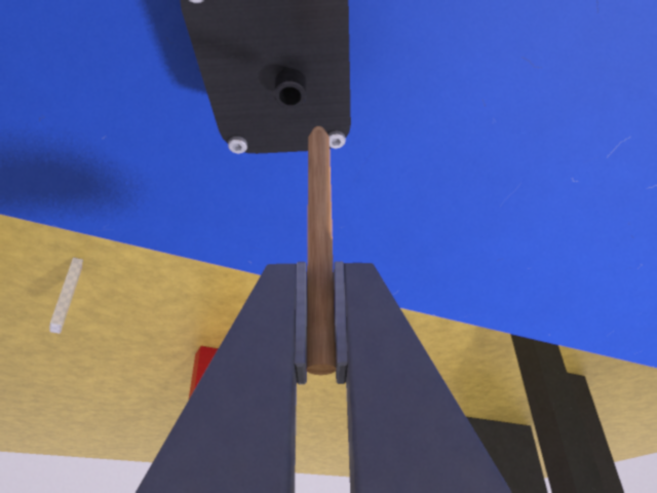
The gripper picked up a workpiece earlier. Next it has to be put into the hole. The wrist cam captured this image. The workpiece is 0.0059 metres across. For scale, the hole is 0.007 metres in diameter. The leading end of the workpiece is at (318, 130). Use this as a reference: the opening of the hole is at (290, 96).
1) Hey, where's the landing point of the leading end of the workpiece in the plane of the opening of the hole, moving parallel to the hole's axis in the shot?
(318, 88)
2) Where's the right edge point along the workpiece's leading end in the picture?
(324, 130)
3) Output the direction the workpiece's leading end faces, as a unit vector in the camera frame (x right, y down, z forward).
[-0.02, -0.81, 0.58]
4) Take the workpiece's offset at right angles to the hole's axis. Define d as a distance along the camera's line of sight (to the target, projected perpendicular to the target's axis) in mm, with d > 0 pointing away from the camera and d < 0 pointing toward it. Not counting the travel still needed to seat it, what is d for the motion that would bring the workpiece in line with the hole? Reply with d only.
3.0
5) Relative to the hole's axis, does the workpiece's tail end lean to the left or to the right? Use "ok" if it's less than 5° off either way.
ok
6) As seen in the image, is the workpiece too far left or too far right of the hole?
Too far right
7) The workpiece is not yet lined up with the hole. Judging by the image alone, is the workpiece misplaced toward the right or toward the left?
Toward the right
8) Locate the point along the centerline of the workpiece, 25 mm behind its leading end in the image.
(319, 196)
